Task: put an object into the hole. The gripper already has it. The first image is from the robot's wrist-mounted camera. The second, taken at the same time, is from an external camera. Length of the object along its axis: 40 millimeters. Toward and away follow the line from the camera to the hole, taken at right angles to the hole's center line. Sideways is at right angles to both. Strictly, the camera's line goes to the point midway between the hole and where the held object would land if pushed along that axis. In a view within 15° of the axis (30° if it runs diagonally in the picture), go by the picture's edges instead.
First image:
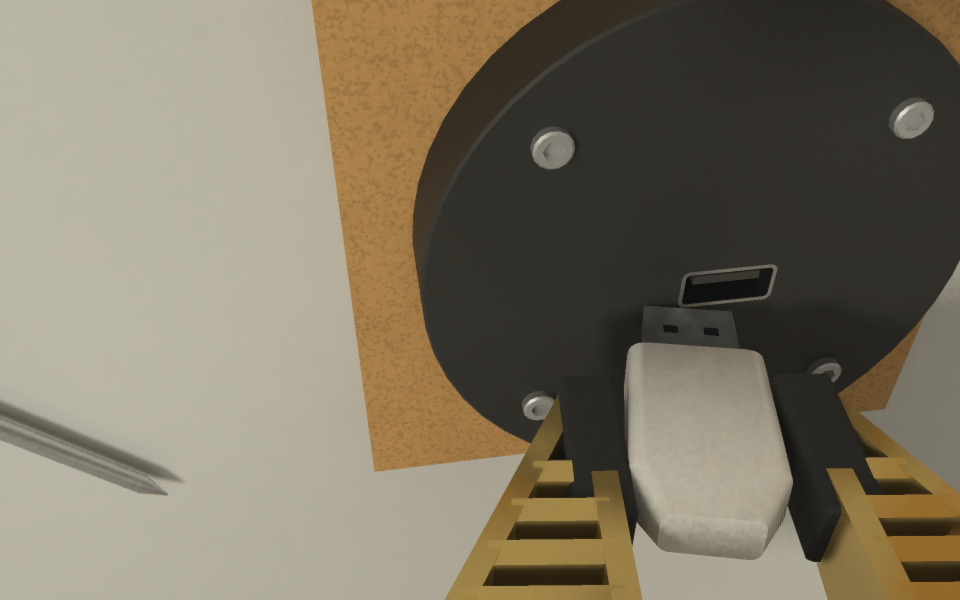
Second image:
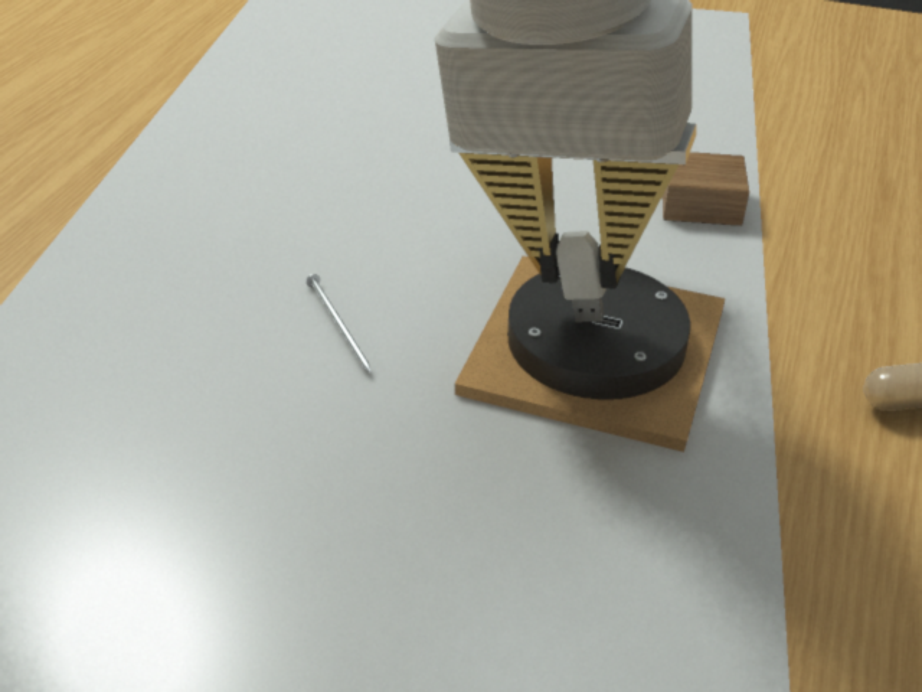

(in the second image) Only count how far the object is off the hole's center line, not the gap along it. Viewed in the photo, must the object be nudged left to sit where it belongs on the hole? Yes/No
No

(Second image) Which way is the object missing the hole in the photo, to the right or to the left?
It's missing it to the left.

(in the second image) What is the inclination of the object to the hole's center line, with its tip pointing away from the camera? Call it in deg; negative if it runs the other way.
-11

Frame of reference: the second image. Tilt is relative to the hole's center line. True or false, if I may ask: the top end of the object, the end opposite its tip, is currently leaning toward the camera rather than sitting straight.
False

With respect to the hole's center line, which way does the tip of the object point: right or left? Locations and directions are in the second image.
Right

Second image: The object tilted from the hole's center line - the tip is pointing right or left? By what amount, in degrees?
Right, 15 deg

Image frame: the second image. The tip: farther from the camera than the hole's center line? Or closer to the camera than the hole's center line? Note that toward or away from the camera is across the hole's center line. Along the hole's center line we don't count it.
Closer

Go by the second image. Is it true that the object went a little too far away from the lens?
No

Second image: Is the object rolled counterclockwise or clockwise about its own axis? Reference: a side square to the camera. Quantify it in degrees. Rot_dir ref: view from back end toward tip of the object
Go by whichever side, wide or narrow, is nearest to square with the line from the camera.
Clockwise, 19 deg
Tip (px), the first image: x=686, y=321
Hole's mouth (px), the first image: x=727, y=285
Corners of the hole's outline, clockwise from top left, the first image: x=686, y=275, x=774, y=266, x=766, y=295, x=681, y=304
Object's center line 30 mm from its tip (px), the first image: x=703, y=468
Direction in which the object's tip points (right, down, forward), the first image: [0.14, -0.52, 0.84]
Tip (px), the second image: x=590, y=319
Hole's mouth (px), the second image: x=605, y=321
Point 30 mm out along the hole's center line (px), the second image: x=612, y=264
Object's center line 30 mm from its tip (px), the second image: x=578, y=256
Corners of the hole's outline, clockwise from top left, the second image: x=592, y=314, x=621, y=320, x=618, y=327, x=590, y=321
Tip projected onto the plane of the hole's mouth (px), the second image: x=589, y=323
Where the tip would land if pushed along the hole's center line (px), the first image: x=681, y=311

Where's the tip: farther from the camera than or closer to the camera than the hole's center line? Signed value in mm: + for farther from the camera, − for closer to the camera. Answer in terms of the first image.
0

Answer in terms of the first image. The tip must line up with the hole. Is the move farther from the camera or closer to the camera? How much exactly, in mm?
0 mm

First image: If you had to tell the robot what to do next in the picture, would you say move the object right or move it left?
I'd say move it right.
